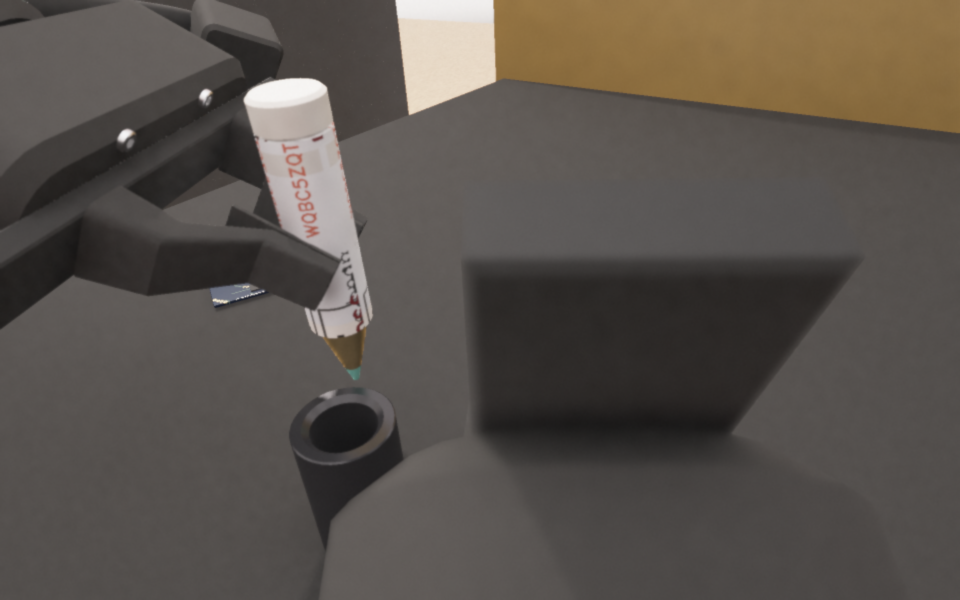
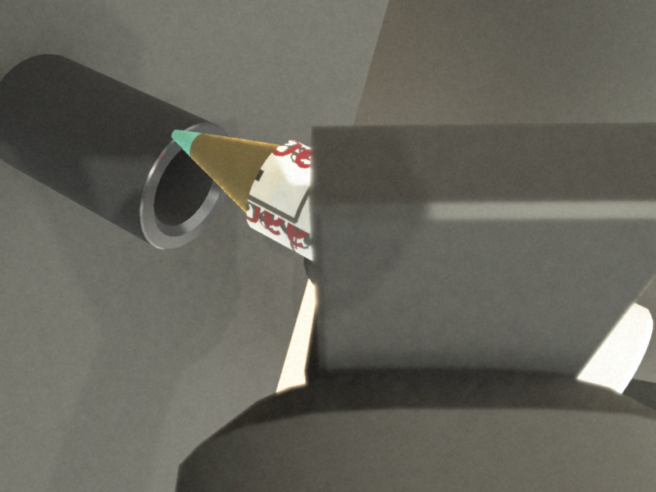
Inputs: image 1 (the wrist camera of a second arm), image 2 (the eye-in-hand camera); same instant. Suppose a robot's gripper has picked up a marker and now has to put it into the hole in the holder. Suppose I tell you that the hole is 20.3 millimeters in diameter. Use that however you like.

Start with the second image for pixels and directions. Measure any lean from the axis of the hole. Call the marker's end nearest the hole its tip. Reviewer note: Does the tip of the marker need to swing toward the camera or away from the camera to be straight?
The tip needs to swing 3° away from the camera.

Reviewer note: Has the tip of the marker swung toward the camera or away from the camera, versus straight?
The tip has swung 3° toward the camera.

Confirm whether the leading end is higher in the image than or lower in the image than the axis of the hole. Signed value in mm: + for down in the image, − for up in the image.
-8.8

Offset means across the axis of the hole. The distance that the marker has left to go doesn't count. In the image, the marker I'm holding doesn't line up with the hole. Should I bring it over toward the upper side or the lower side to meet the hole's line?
lower

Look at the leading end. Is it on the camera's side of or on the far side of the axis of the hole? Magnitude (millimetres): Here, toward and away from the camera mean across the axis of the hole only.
15.6 mm to the camera's side

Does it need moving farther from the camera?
Yes.

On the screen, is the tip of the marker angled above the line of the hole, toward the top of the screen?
Yes

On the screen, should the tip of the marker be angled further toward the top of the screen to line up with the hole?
No
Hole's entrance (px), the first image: (342, 422)
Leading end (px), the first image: (356, 378)
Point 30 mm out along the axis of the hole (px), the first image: (322, 340)
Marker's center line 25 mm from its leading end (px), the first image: (341, 316)
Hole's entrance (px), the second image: (191, 188)
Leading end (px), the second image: (174, 134)
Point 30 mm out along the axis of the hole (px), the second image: (302, 243)
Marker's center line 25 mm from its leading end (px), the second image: (277, 186)
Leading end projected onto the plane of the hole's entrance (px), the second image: (170, 131)
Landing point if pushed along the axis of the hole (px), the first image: (356, 380)

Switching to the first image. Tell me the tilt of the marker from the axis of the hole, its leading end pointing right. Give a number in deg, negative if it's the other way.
1

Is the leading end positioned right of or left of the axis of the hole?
Right
